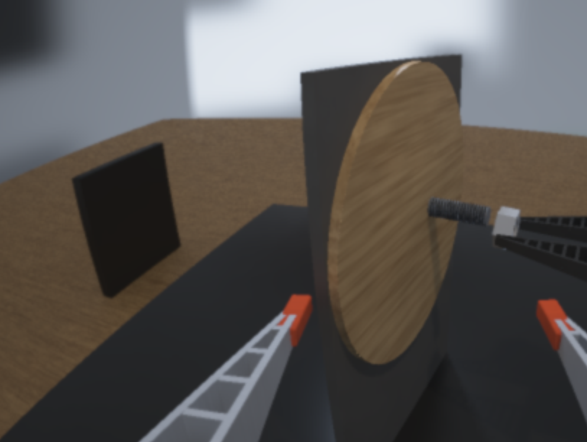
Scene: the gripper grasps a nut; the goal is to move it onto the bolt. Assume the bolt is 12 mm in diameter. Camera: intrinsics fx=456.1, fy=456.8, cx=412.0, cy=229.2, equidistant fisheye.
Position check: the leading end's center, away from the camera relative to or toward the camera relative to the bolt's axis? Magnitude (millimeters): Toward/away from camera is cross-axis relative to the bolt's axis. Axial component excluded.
Unclear from this view: probably between 21.0 mm toward and 4.0 mm toward. I'd look again from closer, or from another side.
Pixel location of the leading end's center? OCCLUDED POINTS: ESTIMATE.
(497, 226)
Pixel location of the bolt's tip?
(488, 216)
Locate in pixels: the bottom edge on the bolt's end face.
(486, 226)
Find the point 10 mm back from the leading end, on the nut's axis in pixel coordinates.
(515, 230)
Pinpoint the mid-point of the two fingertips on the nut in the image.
(501, 230)
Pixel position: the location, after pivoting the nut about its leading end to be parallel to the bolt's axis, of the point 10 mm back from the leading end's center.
(515, 229)
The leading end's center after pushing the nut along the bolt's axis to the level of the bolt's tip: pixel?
(483, 223)
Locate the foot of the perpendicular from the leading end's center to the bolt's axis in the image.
(501, 218)
